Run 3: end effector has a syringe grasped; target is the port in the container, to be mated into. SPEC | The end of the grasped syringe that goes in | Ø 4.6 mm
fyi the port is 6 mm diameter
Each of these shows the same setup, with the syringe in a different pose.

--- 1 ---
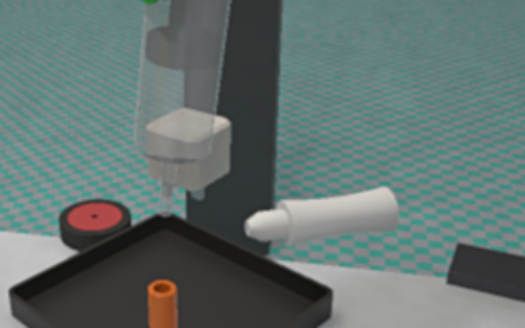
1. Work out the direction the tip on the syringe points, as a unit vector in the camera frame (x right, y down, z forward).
[-0.04, 0.89, 0.46]
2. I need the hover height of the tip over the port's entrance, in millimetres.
28.3

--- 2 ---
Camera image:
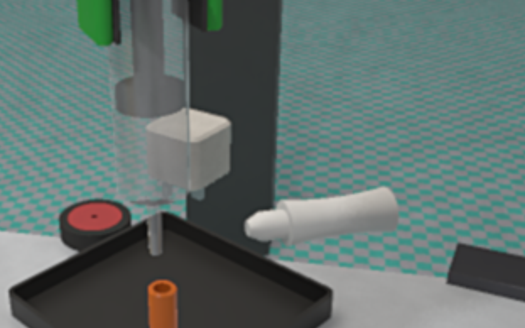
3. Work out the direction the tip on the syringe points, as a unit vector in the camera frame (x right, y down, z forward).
[0.07, 0.90, 0.42]
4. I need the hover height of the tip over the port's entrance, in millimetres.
13.0

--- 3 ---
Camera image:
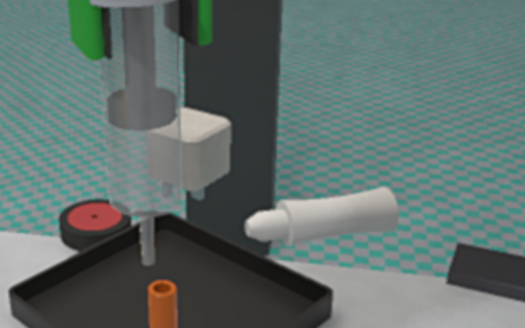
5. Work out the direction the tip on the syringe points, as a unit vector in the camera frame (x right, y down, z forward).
[0.07, 0.90, 0.42]
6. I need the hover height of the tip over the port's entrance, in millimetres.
9.2

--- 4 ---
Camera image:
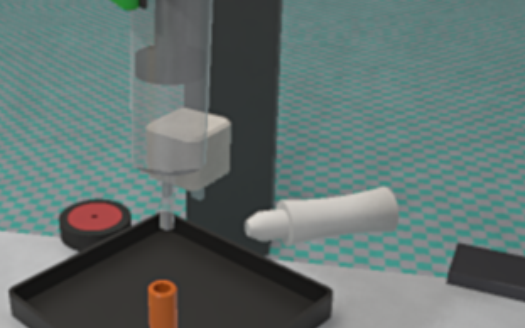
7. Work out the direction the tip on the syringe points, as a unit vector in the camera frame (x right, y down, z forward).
[0.03, 0.91, 0.41]
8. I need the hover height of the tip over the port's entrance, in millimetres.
21.3

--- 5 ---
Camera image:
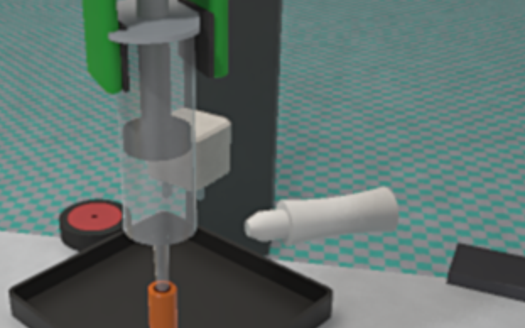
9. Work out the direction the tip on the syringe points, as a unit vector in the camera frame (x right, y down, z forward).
[0.07, 0.90, 0.42]
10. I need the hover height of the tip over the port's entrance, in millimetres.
0.1

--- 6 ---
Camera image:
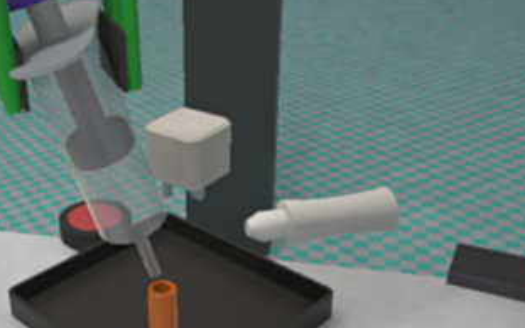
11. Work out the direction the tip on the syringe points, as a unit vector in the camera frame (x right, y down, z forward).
[0.36, 0.81, 0.47]
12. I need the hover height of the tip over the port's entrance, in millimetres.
0.7

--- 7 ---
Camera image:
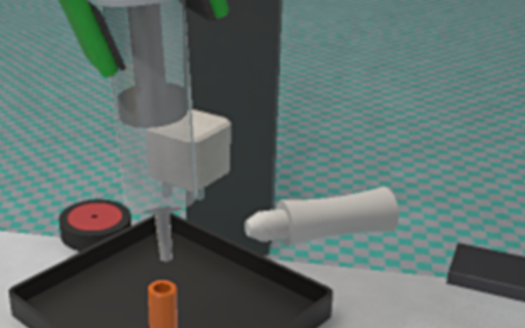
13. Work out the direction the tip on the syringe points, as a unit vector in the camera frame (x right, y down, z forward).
[0.12, 0.89, 0.43]
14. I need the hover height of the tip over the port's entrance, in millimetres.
10.0
